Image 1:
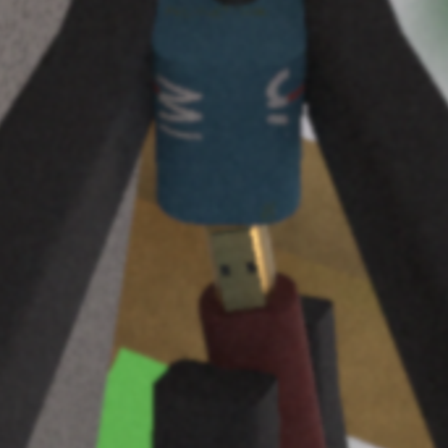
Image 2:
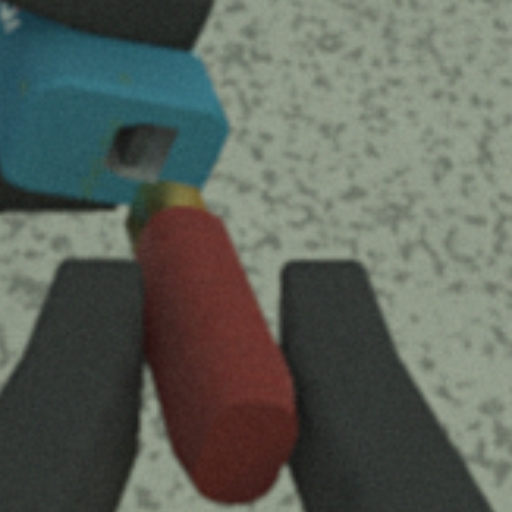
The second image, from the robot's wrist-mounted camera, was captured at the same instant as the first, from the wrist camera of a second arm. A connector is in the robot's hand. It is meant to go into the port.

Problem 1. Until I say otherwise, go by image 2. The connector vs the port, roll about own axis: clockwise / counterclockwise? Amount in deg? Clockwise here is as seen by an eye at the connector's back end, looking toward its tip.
0°
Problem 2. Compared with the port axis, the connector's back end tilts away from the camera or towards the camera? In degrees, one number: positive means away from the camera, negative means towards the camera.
-12
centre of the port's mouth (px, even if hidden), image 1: (234, 148)
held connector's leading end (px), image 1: (232, 216)
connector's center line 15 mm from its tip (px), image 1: (250, 312)
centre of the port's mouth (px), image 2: (139, 151)
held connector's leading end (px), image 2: (159, 209)
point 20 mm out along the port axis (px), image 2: (176, 255)
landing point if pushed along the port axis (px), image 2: (139, 153)
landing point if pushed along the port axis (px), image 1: (232, 147)
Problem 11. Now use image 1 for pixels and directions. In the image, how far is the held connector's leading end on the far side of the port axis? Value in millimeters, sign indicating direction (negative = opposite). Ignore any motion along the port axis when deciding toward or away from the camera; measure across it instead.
0.2
